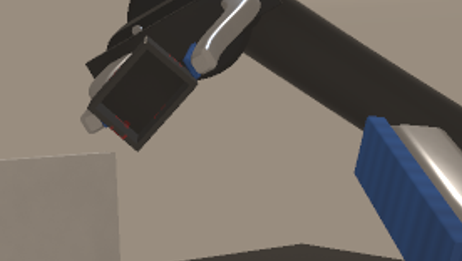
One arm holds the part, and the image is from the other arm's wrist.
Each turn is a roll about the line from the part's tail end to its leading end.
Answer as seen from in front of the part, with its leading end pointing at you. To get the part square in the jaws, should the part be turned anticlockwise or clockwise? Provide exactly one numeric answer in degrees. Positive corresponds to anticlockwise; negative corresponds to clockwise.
-19

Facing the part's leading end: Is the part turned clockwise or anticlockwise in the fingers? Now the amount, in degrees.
Anticlockwise, 19°
